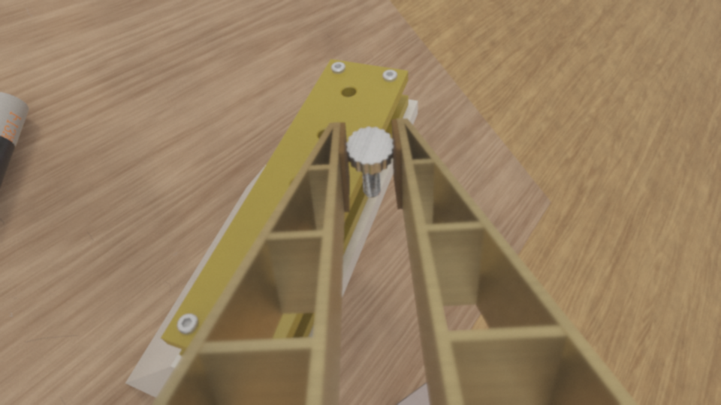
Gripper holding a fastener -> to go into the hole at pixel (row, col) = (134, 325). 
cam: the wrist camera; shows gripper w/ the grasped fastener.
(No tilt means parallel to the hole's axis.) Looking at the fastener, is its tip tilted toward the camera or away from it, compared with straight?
away

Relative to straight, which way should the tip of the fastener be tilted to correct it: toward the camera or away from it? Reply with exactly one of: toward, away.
toward

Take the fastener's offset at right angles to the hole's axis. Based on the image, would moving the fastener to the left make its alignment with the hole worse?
No

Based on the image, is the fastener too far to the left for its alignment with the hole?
No

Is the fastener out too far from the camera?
No
